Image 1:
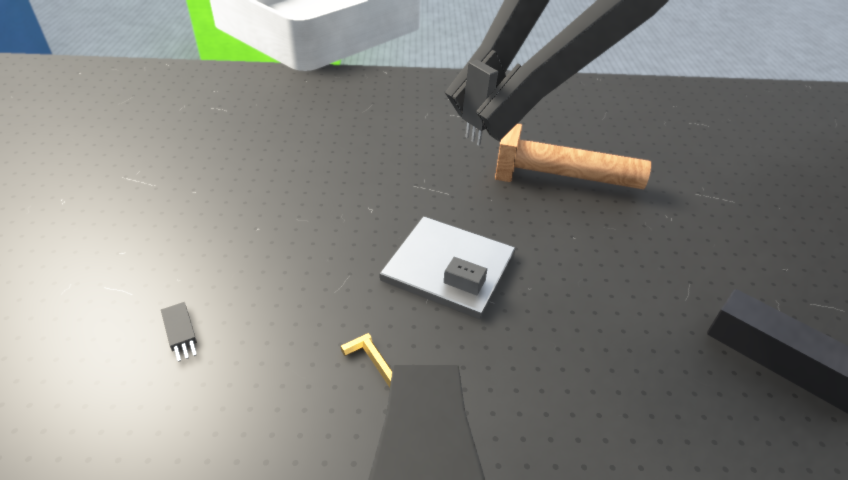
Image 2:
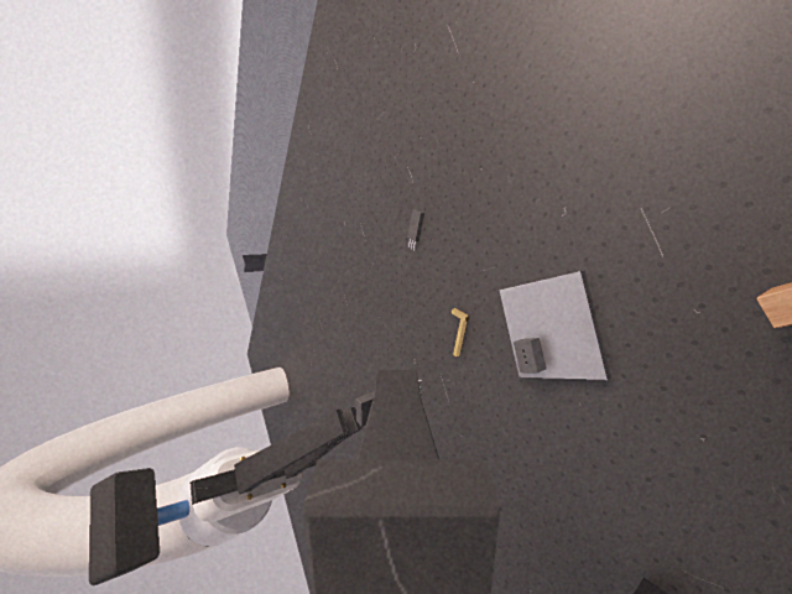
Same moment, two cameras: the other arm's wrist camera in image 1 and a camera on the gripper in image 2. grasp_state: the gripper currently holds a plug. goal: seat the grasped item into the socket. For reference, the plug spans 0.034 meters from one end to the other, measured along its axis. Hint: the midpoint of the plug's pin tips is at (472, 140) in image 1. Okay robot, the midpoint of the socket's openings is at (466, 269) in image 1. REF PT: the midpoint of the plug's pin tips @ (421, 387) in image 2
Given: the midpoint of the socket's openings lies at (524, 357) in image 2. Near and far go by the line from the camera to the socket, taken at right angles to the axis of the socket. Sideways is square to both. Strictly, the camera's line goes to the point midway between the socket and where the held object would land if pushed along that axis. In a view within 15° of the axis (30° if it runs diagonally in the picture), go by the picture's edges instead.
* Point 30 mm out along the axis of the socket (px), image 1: (471, 225)
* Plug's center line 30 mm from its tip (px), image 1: (482, 75)
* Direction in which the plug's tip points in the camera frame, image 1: [-0.06, 0.71, 0.70]
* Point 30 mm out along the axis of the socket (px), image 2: (492, 369)
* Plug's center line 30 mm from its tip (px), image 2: (366, 409)
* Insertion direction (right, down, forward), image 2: [0.81, -0.12, 0.57]
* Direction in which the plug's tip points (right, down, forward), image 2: [0.82, -0.16, 0.55]
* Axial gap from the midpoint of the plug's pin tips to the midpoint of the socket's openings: 78 mm
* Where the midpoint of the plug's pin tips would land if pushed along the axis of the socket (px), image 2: (519, 351)
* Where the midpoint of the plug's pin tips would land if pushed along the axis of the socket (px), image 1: (458, 270)

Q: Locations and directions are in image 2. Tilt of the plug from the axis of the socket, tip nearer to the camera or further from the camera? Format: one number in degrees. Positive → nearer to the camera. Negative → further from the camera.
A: +2

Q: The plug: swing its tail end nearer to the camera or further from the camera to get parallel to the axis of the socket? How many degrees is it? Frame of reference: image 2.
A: Nearer, 2°

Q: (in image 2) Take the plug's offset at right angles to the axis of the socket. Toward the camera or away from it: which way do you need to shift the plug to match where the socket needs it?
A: Toward

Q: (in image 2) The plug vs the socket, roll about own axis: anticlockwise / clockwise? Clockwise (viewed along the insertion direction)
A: Clockwise

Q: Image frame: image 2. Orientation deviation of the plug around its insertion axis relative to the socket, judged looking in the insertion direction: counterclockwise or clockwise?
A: clockwise
